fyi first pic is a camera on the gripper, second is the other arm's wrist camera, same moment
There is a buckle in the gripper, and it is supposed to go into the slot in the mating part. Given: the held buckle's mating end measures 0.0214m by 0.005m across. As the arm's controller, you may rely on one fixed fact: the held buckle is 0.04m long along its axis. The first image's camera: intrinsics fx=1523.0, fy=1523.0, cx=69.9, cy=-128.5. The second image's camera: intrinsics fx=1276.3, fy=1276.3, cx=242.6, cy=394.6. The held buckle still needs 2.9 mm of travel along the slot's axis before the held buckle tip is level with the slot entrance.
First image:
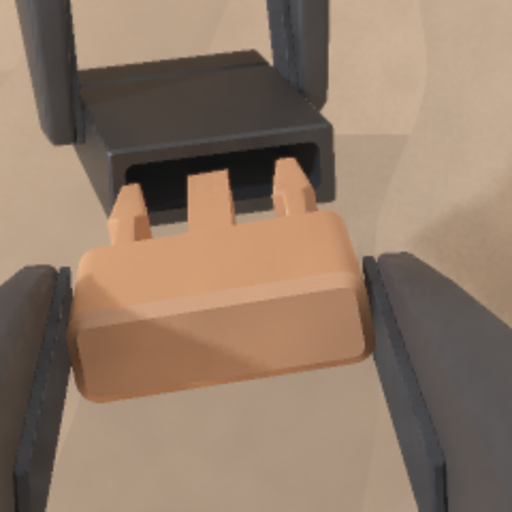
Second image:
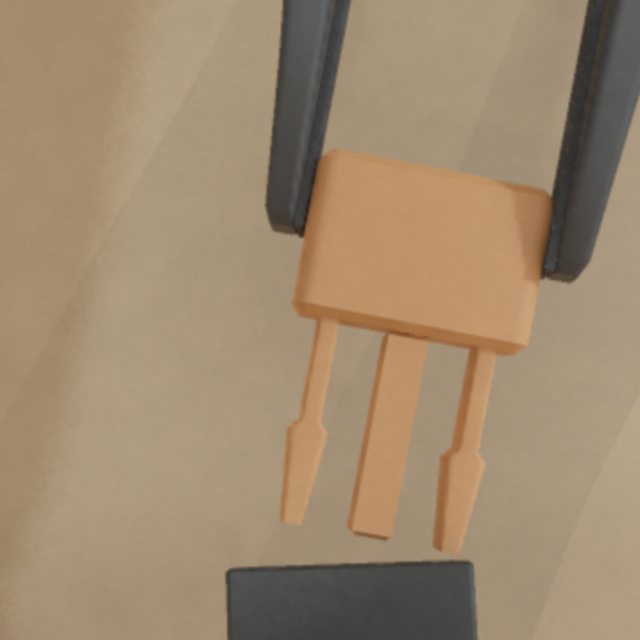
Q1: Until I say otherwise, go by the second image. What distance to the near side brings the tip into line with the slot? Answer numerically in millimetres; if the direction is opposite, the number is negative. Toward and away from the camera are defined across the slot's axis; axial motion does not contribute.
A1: 0
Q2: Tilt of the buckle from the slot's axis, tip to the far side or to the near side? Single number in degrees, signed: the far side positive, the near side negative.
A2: 5
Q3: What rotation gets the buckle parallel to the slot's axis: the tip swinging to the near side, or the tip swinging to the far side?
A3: Near side
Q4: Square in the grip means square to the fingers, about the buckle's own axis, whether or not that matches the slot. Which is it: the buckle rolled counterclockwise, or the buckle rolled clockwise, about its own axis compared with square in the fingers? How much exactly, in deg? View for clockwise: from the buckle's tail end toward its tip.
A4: Counterclockwise, 8°
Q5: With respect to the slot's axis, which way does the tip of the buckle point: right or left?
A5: Left
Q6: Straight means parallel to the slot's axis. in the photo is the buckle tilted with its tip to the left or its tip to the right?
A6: left
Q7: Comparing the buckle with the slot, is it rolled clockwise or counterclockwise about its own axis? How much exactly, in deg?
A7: Counterclockwise, 7°
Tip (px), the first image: (211, 193)
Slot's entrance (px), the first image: (224, 177)
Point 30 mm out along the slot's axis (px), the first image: (308, 294)
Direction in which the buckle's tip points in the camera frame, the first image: [0.07, -0.10, 0.99]
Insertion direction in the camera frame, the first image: [-0.16, -0.16, 0.97]
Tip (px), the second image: (367, 536)
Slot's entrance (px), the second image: (348, 564)
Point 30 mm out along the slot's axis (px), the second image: (336, 289)
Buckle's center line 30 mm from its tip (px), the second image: (419, 263)
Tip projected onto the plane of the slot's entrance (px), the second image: (369, 563)
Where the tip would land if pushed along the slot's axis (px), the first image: (205, 184)
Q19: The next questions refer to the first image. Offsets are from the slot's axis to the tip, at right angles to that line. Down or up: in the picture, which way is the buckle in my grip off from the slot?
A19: down
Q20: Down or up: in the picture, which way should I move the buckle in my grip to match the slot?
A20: up
